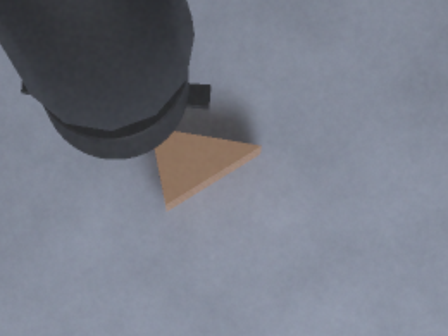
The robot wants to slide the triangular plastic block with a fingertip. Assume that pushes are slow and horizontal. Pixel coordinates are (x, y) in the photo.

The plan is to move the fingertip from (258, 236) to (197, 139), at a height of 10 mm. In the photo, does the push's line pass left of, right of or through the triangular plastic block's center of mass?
Right of it

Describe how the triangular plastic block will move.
It slides, and turns counterclockwise by about 55° (seen from above).
